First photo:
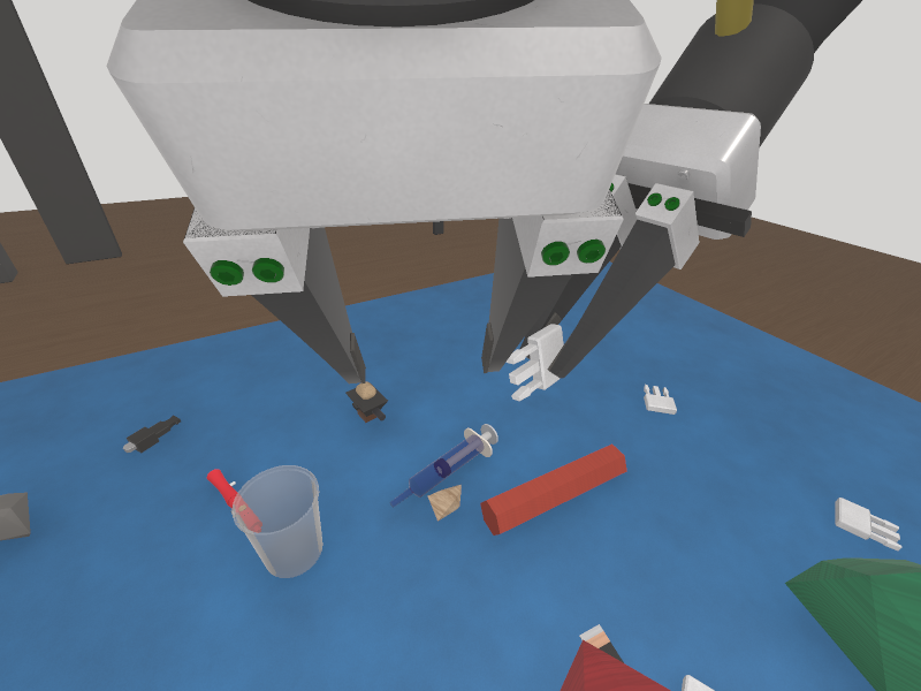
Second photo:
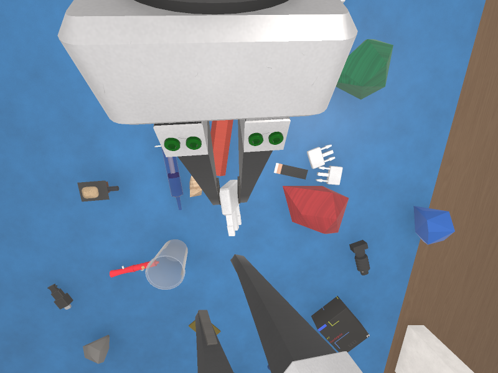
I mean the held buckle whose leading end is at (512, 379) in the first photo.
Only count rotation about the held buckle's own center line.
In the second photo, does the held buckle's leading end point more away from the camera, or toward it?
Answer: Away

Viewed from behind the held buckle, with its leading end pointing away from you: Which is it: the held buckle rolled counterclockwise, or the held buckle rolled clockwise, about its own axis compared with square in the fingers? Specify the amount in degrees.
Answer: Clockwise, 18 degrees
